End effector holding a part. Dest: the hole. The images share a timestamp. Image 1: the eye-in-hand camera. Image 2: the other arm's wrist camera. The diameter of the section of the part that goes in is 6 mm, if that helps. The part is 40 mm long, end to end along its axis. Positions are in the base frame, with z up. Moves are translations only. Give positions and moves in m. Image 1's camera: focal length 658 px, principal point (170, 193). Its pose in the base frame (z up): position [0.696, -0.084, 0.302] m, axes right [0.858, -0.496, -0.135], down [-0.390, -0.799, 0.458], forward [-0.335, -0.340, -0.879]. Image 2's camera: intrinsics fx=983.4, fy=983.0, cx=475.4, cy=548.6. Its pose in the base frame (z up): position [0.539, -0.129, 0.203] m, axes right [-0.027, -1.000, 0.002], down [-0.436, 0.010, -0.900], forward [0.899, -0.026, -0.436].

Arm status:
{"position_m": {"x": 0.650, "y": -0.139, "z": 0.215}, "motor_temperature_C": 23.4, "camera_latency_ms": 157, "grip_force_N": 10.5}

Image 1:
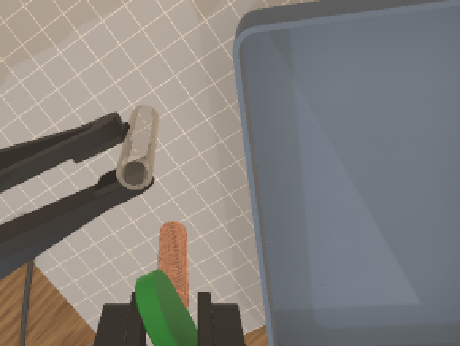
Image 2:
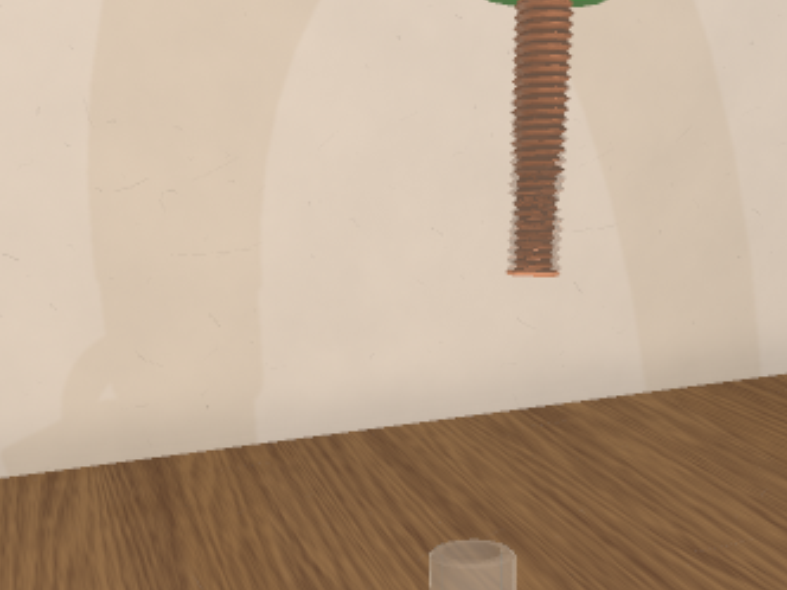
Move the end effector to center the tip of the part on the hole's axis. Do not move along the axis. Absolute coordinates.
{"x": 0.643, "y": -0.132, "z": 0.216}
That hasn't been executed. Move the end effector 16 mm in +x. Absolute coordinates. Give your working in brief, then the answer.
Now at {"x": 0.650, "y": -0.139, "z": 0.215}
Move by {"x": 0.016, "y": 0.000, "z": 0.000}
x: 0.650 + 0.016 = 0.666
y: -0.139 + 0.000 = -0.139
z: 0.215 + 0.000 = 0.215
Final answer: {"x": 0.666, "y": -0.139, "z": 0.215}
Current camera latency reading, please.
157 ms
